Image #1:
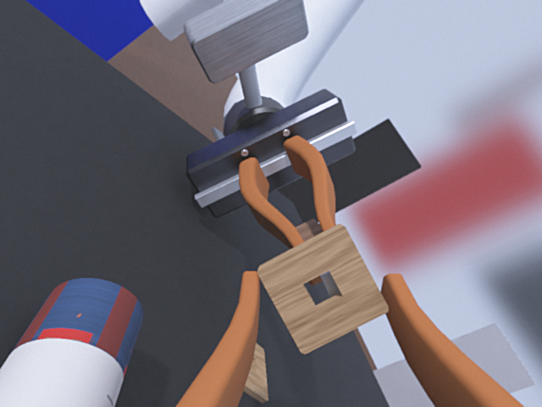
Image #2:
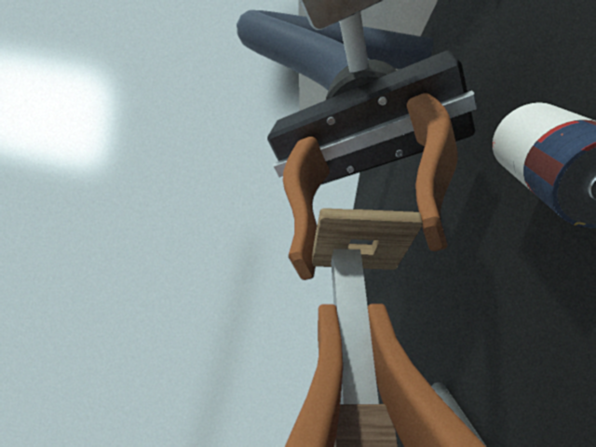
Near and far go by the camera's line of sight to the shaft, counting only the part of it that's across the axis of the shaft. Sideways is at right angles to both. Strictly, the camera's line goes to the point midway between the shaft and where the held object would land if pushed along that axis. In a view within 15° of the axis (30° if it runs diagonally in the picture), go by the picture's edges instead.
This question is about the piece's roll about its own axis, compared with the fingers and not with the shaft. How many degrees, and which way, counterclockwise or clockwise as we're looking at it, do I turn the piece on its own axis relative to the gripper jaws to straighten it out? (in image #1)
29 degrees clockwise
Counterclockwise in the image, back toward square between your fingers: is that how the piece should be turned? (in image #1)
No
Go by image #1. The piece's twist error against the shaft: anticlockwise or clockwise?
The twist error is anticlockwise.
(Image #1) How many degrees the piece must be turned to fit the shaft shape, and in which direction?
3° clockwise
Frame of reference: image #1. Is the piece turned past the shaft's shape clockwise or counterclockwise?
counterclockwise
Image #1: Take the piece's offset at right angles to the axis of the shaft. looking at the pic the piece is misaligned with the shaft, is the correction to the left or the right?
to the right
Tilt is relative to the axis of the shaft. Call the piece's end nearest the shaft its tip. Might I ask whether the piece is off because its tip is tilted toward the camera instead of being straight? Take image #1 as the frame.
No
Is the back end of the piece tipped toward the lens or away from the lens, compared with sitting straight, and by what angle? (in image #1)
Toward the lens, 2°
